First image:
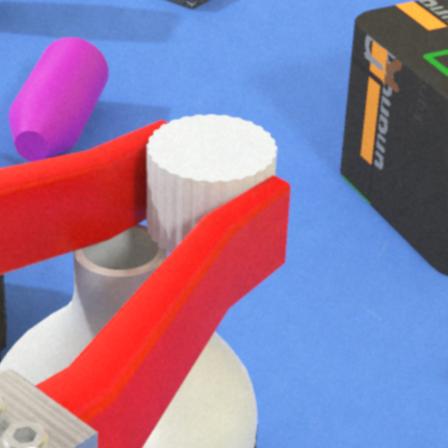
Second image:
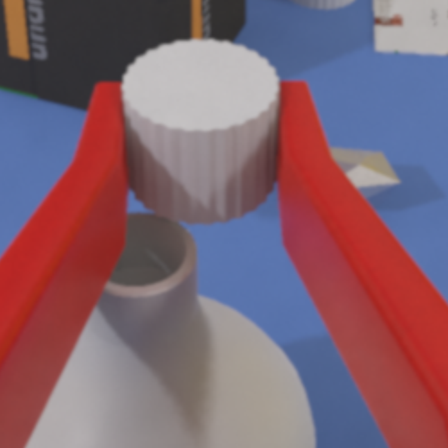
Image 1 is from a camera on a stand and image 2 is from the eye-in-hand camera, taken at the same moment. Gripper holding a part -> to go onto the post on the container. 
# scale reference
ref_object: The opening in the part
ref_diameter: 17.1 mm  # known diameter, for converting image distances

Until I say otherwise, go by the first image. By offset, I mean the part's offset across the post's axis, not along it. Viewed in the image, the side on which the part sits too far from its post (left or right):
Right

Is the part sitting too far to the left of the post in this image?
No

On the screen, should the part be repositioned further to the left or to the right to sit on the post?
It should be repositioned further to the left.

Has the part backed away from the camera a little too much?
Yes

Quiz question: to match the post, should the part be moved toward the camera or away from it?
Toward it

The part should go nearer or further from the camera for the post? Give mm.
Nearer, 3.2 mm.
